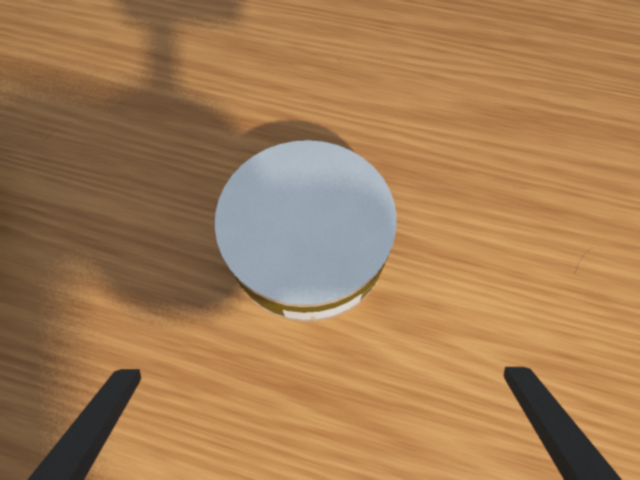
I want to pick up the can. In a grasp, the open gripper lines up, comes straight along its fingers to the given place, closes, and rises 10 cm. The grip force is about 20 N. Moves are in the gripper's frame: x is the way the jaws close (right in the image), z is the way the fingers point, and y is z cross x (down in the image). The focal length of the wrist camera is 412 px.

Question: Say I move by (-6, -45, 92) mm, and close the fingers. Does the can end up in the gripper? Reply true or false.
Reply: false
